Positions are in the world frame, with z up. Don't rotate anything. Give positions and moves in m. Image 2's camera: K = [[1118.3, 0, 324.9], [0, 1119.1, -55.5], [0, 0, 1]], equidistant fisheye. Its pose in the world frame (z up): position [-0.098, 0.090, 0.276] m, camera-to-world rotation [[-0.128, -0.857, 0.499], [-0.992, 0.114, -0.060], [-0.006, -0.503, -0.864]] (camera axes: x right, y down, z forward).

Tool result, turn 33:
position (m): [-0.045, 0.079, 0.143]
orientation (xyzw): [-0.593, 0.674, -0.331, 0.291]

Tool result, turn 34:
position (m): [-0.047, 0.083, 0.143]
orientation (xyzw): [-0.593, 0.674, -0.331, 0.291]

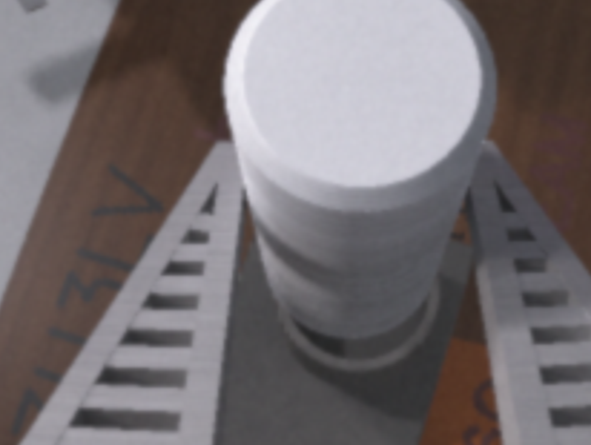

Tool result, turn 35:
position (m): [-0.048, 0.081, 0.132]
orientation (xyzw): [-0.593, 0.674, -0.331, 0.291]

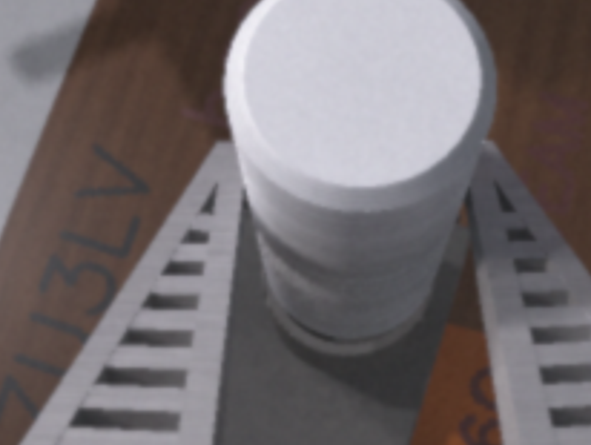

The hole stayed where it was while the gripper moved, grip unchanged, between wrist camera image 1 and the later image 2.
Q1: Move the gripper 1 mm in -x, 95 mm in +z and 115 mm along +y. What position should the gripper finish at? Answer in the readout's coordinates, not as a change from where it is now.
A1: [-0.049, 0.196, 0.227]

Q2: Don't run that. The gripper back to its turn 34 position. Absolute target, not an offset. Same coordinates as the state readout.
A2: [-0.047, 0.083, 0.143]

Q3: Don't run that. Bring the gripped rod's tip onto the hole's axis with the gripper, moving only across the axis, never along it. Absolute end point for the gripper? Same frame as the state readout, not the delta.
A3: [-0.043, 0.080, 0.132]
